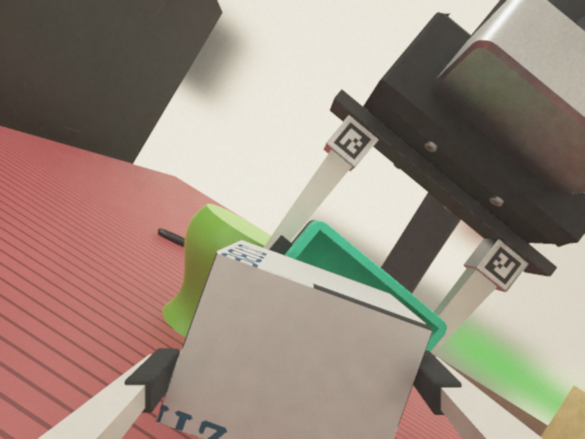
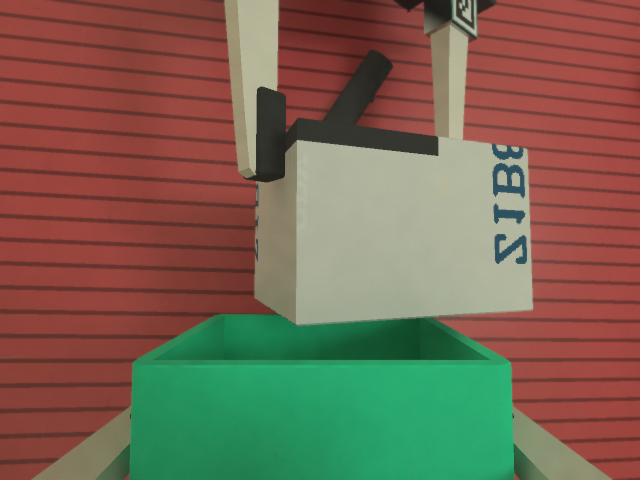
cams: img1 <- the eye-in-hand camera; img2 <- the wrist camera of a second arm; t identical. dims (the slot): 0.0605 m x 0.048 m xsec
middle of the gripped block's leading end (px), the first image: (294, 325)
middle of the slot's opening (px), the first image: (340, 326)
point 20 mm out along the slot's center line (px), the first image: (348, 345)
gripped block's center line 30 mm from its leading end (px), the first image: (294, 359)
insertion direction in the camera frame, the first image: [0.00, 0.01, 1.00]
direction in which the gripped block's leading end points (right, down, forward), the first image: [0.00, 0.00, 1.00]
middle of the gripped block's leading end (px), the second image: (377, 304)
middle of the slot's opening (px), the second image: (321, 331)
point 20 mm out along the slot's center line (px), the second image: (321, 249)
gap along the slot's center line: 5.4 mm
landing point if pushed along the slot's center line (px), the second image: (377, 324)
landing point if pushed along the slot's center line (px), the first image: (294, 320)

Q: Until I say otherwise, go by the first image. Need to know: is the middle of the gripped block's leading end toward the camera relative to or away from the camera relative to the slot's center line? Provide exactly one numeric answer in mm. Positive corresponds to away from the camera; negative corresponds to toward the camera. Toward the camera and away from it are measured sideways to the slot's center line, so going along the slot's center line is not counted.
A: -5.7

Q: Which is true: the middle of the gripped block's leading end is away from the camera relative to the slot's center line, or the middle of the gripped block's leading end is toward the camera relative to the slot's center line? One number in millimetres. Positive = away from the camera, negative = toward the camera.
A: -5.7

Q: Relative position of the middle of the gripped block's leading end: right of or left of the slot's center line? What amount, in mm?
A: left, 17.1 mm

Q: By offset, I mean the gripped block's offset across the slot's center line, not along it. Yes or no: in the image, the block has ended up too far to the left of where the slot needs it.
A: Yes

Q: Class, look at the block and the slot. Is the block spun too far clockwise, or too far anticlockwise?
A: anticlockwise

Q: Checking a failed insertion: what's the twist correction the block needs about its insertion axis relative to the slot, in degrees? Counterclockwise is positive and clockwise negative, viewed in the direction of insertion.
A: -20°

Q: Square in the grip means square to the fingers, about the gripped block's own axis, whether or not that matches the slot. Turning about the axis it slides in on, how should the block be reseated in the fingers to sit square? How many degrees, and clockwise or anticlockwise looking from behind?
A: 19 degrees anticlockwise

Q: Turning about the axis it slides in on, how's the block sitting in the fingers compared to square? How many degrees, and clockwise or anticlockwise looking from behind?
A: 19 degrees clockwise
